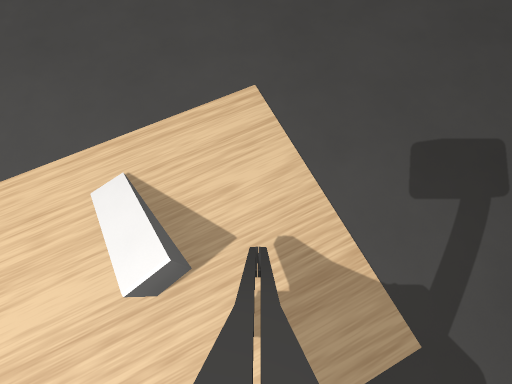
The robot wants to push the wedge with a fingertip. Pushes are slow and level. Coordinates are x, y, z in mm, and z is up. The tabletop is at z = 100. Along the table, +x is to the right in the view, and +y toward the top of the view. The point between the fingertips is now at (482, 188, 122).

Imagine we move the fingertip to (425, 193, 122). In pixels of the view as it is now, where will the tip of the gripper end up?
(152, 238)

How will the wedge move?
It slides, and turns clockwise by about 15° (seen from above).

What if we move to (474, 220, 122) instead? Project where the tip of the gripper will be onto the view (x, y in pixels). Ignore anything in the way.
(244, 193)
